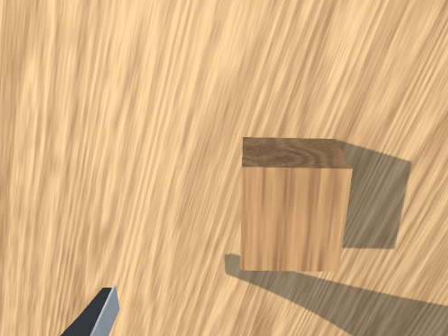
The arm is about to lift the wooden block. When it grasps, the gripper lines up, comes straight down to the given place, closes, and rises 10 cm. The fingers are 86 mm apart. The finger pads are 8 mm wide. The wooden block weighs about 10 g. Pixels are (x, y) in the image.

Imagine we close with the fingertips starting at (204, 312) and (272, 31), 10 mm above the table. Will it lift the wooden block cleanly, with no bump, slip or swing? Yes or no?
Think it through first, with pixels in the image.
Way in: clear.
The fingers overlap it by 13 mm from their tips.
They only catch its edge, so the first finger pushes it aside.
Answer: No
